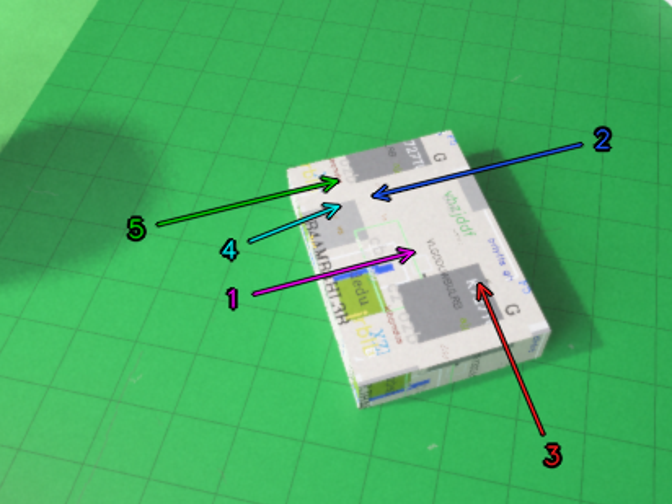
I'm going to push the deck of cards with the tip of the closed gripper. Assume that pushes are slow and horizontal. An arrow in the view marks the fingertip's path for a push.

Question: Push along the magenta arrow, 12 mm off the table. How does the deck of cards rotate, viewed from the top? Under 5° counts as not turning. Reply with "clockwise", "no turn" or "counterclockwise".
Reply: no turn

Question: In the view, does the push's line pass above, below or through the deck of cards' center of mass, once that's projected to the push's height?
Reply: Through it

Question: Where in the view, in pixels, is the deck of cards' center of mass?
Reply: [408, 258]

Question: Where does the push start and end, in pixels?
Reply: From [254, 294] to [412, 252]
